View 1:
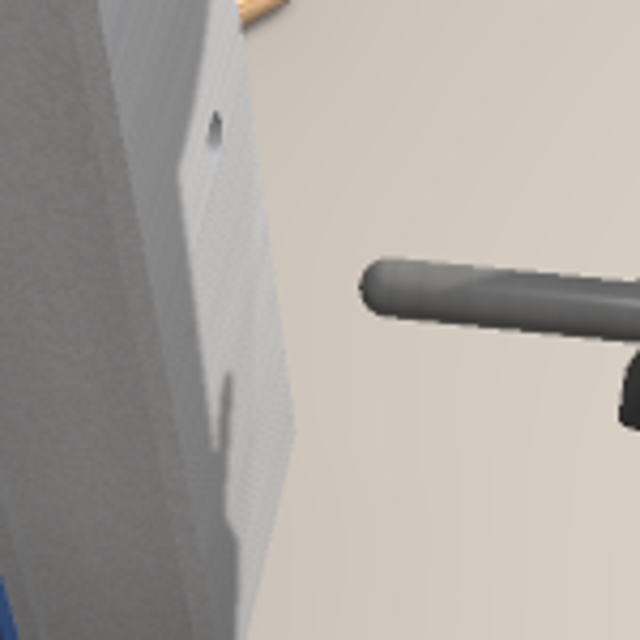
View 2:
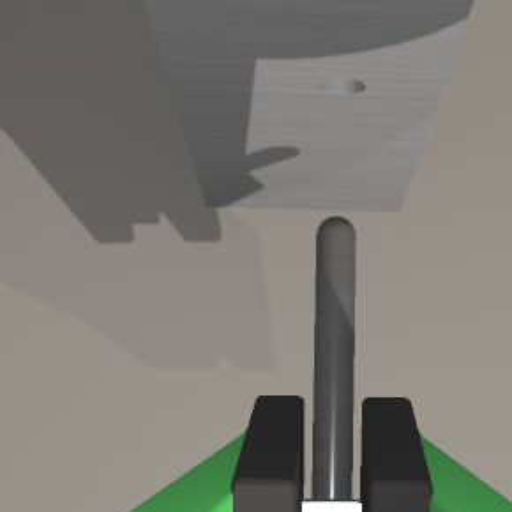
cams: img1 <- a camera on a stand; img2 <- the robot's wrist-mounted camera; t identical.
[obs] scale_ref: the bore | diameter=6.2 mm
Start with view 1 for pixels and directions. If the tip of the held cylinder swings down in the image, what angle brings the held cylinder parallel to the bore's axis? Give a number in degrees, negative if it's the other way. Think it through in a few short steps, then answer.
Tip at (360, 284)
20 mm back along its center line: (562, 305)
If it were straight, that would be at (562, 305)
The difference has a component of 0.0 px up in the image
At about 10.27 px/mm, that's 0.0 / 10.27 = 0.0 mm
Its rear end leans asin(0.0 / 20) = 0° that way
Answer: 0

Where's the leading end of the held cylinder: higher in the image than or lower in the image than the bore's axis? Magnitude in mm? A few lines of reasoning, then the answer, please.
Tip at (360, 284), bore at (213, 144)
Gap along the axis ≈ 12.9 mm
Pushed straight in, it lands at (233, 271)
Its miss has a component of 125.4 px down in the image
Scale that way ≈ 10.28 px/mm
Offset = 125.4 / 10.28 = 12.2 mm
Answer: 12.2 mm lower

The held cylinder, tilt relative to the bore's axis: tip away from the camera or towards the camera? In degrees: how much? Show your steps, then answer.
If it were straight, the held cylinder would be seen about 81° from end-on
It's seen about 81° from end-on
Its rear end leans 81 - 81 = 0°
Answer: 0 degrees

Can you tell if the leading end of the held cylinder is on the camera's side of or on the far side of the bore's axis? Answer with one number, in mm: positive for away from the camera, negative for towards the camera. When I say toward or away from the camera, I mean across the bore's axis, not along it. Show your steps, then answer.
View 1: tip at (360, 284), bore at (213, 144)
View 2: tip at (336, 217), bore at (342, 86)
Let g be the gap along the axis, d the offset away from view 1's camera, and s the offset downward in view 1
s ≈ 12.2 mm
In view 1 it looks 15.7 mm out along the axis: 0.98 g + 0.22 d = 15.7
In view 2 it looks -0.5 mm across the axis (right is positive): 0.61 d - 0.79 s = -0.5
Solving: g = 12.7 mm, d = 15.0 mm
Answer: 15.0
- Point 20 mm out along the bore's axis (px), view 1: (422, 163)
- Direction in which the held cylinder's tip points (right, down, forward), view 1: [-0.97, -0.09, 0.21]
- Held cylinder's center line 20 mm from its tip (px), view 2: (334, 349)
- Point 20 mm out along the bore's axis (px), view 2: (339, 233)
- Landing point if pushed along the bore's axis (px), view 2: (337, 133)

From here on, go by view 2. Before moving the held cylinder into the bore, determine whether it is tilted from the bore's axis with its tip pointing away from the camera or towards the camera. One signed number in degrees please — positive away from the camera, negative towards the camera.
0

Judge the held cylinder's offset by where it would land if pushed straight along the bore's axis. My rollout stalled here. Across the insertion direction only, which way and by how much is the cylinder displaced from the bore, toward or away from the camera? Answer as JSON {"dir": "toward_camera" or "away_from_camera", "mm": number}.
{"dir": "away_from_camera", "mm": 19.2}

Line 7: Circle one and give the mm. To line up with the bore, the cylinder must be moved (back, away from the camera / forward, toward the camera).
Forward, toward the camera, 19.2 mm
